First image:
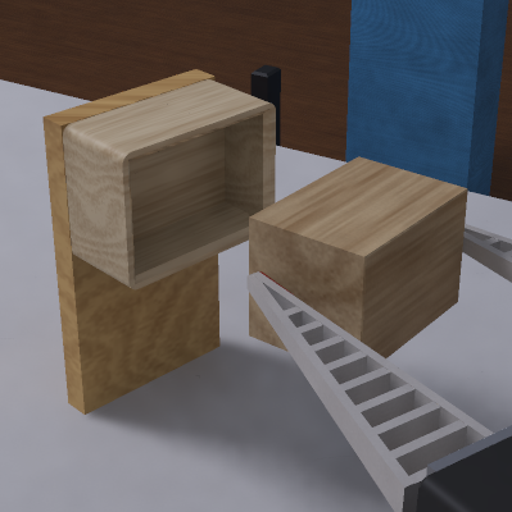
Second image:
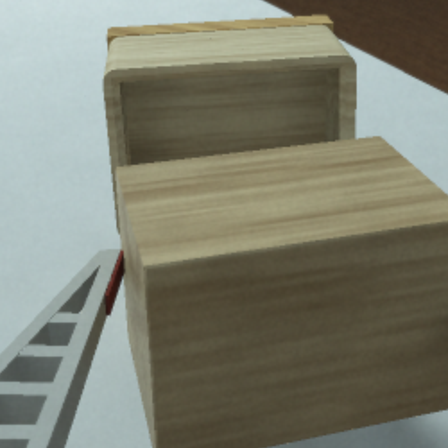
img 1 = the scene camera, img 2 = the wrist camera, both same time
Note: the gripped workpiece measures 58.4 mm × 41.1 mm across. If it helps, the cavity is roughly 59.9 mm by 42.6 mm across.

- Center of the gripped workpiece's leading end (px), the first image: (304, 243)
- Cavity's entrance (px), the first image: (204, 194)
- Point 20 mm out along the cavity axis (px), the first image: (243, 213)
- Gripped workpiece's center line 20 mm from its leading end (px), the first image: (356, 261)
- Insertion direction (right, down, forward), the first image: [-0.71, -0.34, 0.62]
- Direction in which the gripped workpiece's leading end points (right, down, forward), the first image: [-0.81, -0.28, 0.52]
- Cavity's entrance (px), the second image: (234, 150)
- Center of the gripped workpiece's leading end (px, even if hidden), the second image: (253, 235)
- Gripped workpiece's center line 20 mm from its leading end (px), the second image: (280, 282)
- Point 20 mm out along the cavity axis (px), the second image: (242, 180)
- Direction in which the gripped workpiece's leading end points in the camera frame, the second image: [-0.26, -0.32, 0.91]
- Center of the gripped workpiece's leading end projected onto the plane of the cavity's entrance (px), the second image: (233, 149)
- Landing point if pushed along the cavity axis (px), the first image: (203, 194)
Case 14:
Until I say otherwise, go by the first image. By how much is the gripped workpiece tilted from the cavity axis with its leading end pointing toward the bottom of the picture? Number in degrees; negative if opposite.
5.7
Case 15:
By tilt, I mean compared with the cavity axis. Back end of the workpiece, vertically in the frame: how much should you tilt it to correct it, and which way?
5.7°, down
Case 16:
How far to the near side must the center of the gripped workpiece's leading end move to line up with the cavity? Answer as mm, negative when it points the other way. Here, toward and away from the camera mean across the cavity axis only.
-0.5
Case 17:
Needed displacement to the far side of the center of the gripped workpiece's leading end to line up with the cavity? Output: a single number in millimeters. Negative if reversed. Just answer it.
0.5
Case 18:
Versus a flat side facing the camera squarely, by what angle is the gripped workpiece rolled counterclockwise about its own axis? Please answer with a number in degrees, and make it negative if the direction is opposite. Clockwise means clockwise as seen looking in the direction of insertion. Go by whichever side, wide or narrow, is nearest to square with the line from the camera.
32.1
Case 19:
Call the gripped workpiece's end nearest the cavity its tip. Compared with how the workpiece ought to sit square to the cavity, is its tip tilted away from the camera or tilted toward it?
Toward it
